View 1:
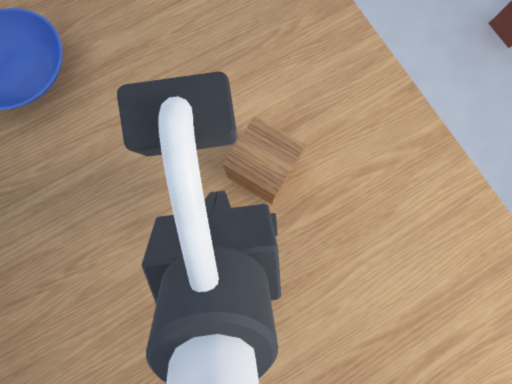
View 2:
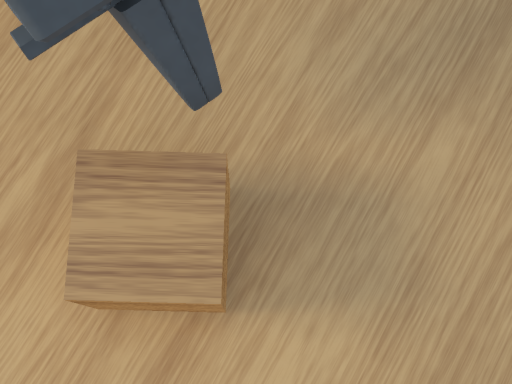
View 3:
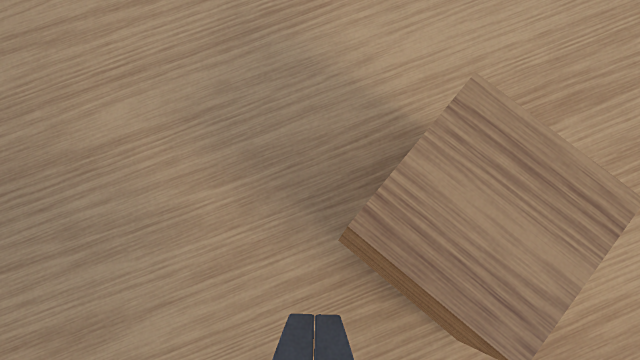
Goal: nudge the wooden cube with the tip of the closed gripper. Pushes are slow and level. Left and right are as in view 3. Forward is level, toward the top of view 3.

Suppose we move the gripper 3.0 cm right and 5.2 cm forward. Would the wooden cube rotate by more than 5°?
Yes.

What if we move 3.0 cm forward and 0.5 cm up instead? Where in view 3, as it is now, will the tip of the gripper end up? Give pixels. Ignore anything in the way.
[314, 204]

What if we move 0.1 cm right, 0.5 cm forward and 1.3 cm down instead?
[318, 296]

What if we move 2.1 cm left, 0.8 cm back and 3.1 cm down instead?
[248, 336]

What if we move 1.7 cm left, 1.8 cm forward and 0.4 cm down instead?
[252, 252]

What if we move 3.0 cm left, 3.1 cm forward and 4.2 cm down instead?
[231, 220]

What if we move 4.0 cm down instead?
[314, 309]
